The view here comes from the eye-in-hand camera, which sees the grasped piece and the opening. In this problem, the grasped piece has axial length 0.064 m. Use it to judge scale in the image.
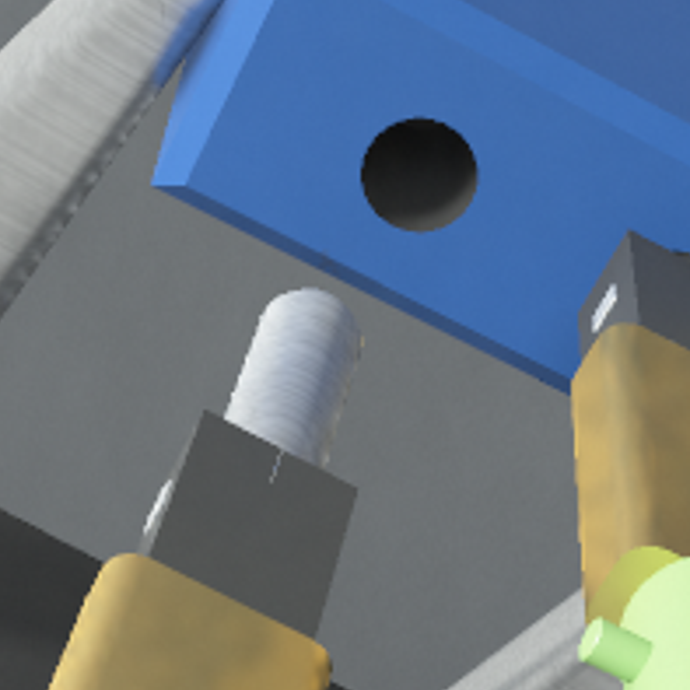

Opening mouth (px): (419, 175)
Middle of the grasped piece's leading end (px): (313, 327)
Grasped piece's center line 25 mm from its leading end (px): (220, 603)
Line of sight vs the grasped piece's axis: 31.5 degrees
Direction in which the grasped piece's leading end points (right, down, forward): [0.15, -0.69, 0.71]
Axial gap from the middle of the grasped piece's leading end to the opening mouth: 6.4 mm
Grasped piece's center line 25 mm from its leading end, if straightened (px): (285, 560)
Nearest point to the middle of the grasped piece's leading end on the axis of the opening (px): (416, 222)
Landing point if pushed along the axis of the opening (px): (319, 278)
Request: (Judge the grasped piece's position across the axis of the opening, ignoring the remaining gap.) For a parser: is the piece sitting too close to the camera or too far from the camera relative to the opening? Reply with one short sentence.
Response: It is too far from the camera.
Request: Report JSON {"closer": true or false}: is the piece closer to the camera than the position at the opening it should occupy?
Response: {"closer": false}
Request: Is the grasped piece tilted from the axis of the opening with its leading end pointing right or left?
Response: Right
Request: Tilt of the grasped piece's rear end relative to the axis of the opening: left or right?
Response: Left
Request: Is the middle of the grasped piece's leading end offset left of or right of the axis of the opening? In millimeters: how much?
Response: Left, 4.9 mm
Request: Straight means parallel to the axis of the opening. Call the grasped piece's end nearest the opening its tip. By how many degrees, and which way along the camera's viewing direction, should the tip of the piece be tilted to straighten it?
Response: 6.2° away from the camera
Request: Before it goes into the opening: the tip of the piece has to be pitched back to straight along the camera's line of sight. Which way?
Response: Away from the lens
